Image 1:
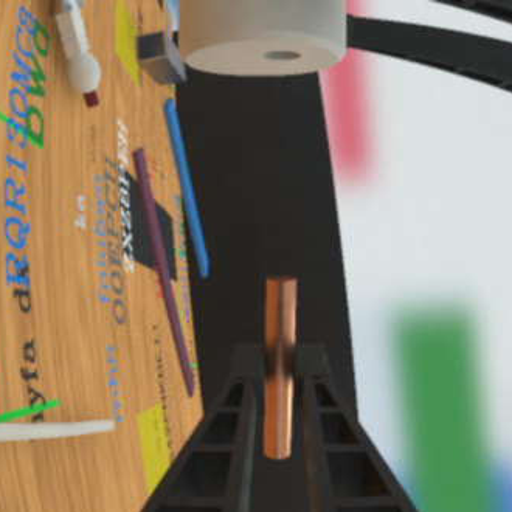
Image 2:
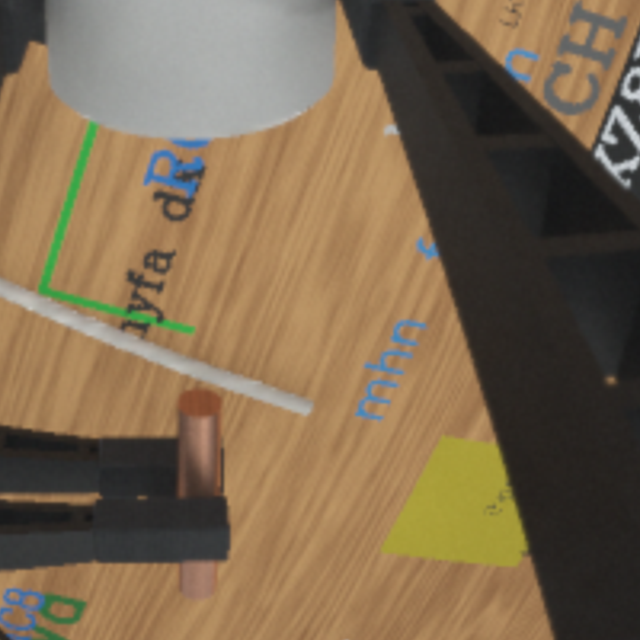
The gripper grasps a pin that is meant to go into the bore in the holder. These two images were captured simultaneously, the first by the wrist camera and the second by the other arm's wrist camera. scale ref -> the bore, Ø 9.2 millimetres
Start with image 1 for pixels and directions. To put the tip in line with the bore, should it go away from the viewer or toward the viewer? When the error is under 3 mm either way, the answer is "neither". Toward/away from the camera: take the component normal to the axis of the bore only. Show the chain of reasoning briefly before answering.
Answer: Image 1: tip at [281, 278], bore at [281, 55]
Image 2: tip at [199, 402], bore at [158, 96]
Let g be the gap along the axis, d the offset away from image 1's camera, and s the offset to the right in image 1
s ≈ 0.0 mm
In image 1 it looks 57.1 mm out along the axis: 0.97 g + 0.25 d = 57.1
In image 2 it looks 5.5 mm across the axis (right is positive): 1.0 d - 0.01 s = 5.5
Solving: g = 57.4 mm, d = 5.5 mm
Answer: toward
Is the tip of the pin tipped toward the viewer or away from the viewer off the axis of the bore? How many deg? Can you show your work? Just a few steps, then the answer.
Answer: Tip at [281, 278]
50 mm back along its center line: [277, 444]
If it were straight, that would be at [280, 443]
The difference has a component of 1.2 px toward the viewer
At about 1.7 px/mm, that's 1.2 / 1.7 = 0.7 mm
Its tail end leans asin(0.7 / 50) = 1° that way, so its tip points away from the viewer
Answer: away, 1°
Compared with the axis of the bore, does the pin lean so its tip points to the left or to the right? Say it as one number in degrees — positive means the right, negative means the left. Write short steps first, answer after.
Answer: Tip at [281, 278]
50 mm back along its center line: [277, 444]
If it were straight, that would be at [280, 443]
The difference has a component of 3.5 px to the left
At about 3.32 px/mm, that's 3.5 / 3.32 = 1.1 mm
Its tail end leans asin(1.1 / 50) = 1° that way, so its tip points to the right
Answer: 1
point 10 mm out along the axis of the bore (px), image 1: [281, 93]
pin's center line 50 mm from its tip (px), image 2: [197, 578]
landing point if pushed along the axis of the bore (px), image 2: [196, 96]
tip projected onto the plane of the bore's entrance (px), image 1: [281, 60]
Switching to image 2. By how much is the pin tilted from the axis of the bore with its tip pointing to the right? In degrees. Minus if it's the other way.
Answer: 1
